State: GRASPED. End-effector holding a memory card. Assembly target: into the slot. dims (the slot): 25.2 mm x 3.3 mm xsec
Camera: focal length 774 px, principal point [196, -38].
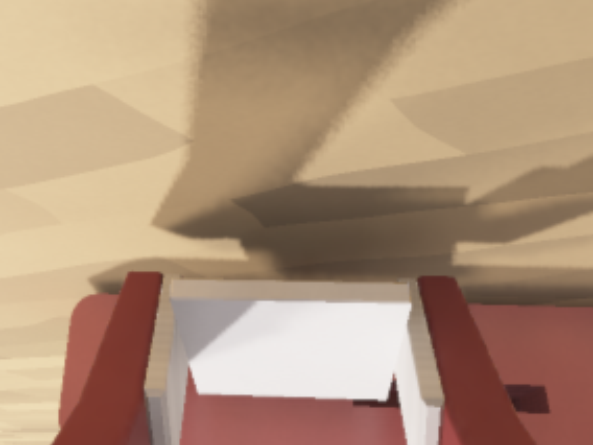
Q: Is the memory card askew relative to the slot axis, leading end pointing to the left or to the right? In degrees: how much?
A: Right, 1°

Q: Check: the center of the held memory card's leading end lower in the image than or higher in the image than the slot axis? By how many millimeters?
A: Higher, 0.6 mm

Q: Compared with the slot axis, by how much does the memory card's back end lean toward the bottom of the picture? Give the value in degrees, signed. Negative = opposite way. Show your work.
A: Leading end at [290, 388]
30 mm back along its center line: [288, 297]
If it were straight, that would be at [297, 346]
The difference has a component of 49.3 px toward the top of the picture
At about 10.81 px/mm, that's 49.3 / 10.81 = 4.6 mm
Its back end leans asin(4.6 / 30) = 9° that way, so its leading end points toward the bottom of the picture
=> -9
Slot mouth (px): [449, 395]
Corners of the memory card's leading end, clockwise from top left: [199, 376], [384, 382], [386, 400], [198, 394]
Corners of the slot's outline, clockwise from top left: [351, 378], [545, 385], [550, 414], [353, 406]
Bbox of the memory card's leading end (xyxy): [198, 376, 386, 400]
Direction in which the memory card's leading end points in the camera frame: [0.09, 0.70, 0.71]
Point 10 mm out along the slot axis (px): [464, 385]
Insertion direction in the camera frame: [0.08, 0.58, 0.81]

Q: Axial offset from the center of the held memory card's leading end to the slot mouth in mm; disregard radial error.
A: Can't tell exactly from nearly end-on: probably 0 to 8 mm. A look from the side would help.
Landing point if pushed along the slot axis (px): [290, 392]
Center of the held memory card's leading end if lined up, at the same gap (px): [454, 391]
